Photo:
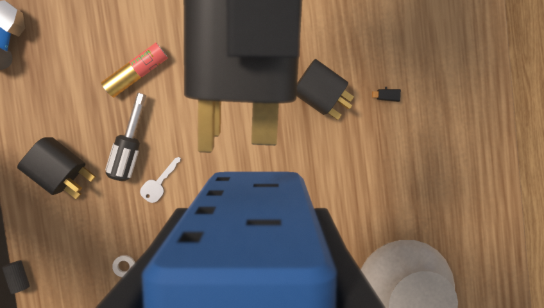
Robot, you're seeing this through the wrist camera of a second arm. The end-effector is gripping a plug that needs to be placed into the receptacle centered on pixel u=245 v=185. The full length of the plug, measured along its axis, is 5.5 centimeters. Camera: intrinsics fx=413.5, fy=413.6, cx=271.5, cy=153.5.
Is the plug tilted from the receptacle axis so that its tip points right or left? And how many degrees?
Left, 2°
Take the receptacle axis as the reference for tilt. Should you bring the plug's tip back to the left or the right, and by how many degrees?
The right, 2°
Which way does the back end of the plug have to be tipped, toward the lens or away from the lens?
Away from the lens
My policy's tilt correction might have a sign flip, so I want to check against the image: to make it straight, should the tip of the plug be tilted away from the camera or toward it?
The tip should be tilted toward the camera.
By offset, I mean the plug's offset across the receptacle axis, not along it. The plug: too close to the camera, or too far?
Too close
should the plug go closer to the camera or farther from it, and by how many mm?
farther from the camera, 16 mm
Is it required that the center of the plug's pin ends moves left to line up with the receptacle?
No
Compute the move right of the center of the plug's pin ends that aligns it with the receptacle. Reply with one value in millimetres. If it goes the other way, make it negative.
2
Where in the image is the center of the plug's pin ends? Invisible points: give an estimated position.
x=240, y=143
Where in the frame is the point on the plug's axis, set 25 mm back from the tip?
x=242, y=63
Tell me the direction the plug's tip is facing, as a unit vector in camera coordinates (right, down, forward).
[-0.05, 0.97, 0.25]
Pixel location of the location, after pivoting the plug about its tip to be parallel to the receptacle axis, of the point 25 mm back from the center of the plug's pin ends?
x=239, y=63
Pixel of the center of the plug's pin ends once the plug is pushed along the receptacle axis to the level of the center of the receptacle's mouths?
x=241, y=196
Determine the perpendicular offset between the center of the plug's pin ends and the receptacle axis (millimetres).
16 mm
